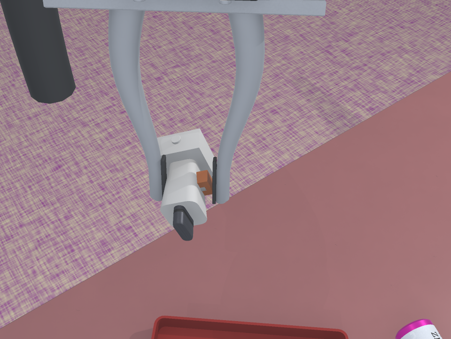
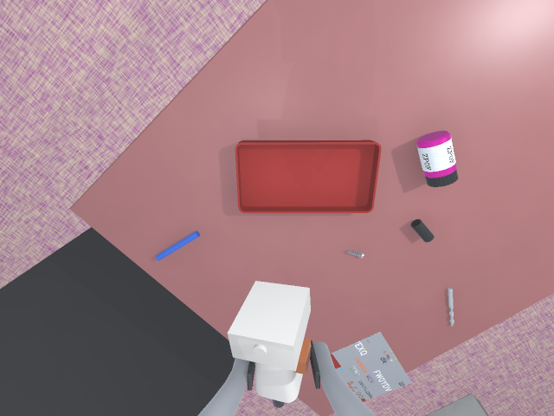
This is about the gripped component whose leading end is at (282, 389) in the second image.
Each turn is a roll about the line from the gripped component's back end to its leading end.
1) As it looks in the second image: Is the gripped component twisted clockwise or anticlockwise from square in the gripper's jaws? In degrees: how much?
17 degrees clockwise
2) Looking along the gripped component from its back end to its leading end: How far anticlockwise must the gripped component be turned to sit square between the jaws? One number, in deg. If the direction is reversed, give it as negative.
17
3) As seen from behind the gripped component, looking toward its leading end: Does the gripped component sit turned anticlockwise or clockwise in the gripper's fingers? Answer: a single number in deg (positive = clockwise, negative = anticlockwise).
17
